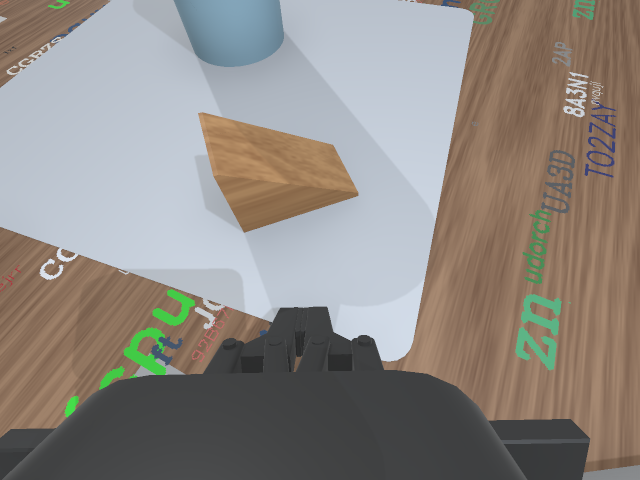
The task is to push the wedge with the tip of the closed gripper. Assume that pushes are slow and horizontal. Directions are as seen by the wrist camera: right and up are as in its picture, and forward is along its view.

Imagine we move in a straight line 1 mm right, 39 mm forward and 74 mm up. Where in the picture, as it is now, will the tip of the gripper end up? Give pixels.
(308, 170)

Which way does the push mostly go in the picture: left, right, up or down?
up

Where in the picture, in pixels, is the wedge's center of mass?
(270, 174)

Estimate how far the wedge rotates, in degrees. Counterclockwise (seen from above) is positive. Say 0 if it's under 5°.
30

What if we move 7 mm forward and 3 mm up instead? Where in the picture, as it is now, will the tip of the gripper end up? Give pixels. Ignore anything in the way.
(304, 308)

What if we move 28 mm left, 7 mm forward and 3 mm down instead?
(243, 322)
